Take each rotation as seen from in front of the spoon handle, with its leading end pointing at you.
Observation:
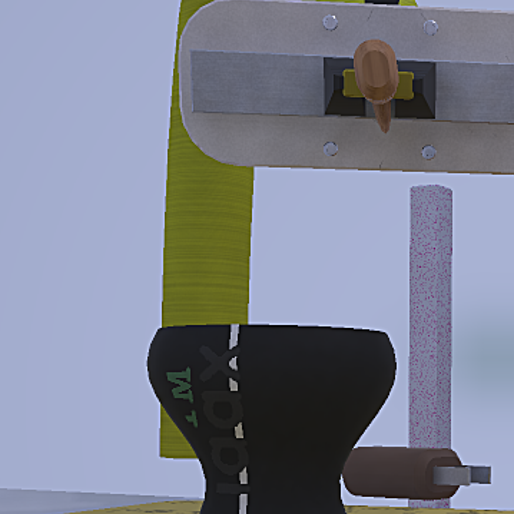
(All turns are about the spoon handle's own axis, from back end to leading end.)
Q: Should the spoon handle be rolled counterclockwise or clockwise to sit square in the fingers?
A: Clockwise

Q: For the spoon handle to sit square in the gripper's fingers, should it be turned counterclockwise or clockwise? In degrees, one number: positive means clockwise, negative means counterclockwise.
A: 8.5

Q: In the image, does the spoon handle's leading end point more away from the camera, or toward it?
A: Toward
